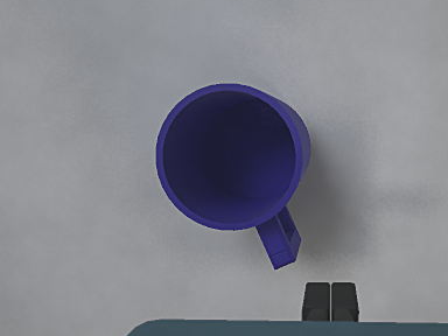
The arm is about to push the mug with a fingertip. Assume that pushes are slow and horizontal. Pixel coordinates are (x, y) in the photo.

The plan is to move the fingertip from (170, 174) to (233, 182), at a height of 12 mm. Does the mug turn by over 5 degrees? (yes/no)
yes
